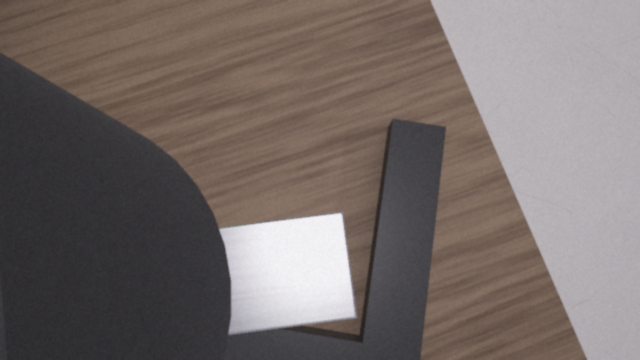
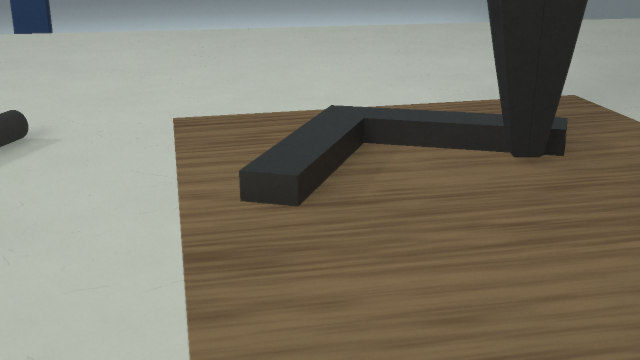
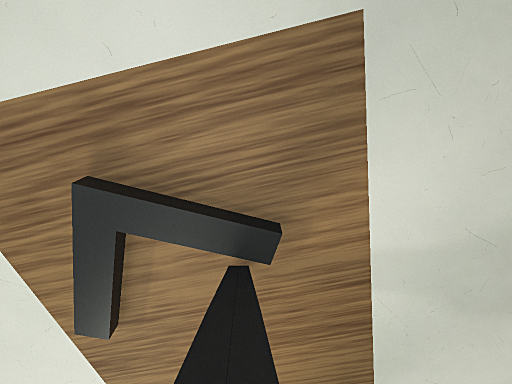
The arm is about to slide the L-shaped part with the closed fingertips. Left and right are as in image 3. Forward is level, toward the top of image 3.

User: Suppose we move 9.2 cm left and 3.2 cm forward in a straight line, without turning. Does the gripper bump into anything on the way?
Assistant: Yes.
